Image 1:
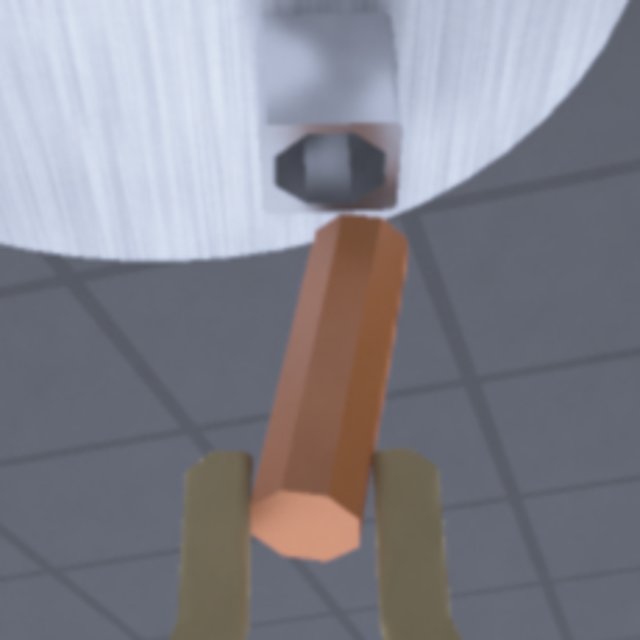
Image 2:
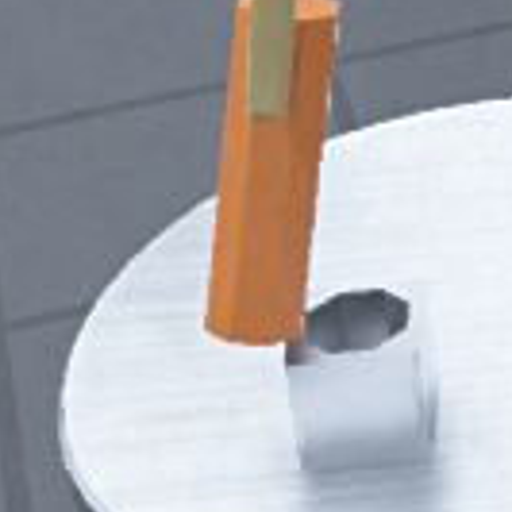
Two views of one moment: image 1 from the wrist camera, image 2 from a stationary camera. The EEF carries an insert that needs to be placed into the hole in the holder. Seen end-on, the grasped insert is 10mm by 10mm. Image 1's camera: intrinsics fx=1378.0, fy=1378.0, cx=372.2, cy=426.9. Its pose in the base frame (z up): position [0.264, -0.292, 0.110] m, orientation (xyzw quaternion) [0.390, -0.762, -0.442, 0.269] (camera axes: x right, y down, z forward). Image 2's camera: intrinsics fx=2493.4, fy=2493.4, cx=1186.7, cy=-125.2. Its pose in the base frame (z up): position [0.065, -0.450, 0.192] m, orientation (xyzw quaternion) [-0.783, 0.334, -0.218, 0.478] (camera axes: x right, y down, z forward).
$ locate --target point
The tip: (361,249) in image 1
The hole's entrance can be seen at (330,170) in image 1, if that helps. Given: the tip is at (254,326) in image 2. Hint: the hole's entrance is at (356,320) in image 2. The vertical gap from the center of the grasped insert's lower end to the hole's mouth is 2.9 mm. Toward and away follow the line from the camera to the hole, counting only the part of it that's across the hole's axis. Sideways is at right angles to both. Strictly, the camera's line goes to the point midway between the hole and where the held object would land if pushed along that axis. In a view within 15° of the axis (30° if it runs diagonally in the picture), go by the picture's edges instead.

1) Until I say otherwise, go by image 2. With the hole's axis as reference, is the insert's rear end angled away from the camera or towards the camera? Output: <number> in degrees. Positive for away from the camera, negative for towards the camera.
9

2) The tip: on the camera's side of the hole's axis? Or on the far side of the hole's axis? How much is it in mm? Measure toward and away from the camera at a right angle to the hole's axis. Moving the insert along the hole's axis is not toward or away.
Camera's side, 1.2 mm

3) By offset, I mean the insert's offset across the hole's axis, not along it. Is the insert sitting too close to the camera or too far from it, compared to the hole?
Too close

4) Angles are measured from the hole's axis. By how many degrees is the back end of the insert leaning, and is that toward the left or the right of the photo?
14°, toward the right.

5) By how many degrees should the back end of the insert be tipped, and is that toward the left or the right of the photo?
14°, toward the left.

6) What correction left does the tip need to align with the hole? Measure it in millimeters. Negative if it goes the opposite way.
-10.4

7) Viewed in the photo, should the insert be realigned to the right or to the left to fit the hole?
Right
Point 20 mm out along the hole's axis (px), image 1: (341,337)
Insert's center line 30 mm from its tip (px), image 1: (316,466)
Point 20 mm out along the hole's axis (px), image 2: (332,169)
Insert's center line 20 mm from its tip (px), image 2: (273,154)
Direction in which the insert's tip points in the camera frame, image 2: [-0.18, 0.96, 0.21]
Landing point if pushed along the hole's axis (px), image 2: (258,347)
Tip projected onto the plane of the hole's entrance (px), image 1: (359,227)
